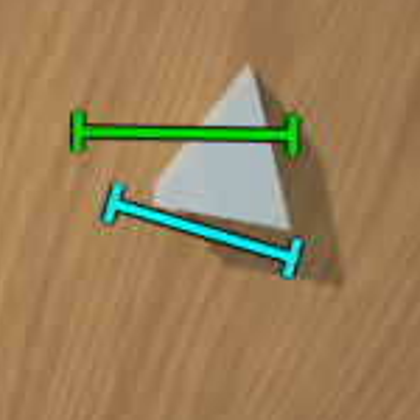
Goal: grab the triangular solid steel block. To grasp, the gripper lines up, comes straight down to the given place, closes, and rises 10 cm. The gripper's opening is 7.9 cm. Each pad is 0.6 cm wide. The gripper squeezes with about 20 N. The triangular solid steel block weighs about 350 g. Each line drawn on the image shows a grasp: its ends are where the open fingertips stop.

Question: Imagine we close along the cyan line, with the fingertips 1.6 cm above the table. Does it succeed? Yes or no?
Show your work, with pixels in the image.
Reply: Open fingertips: (112, 203) and (292, 257)
Way in: clear.
Between the pads: nothing. They close 0.6 cm to the side of it.
Answer: No
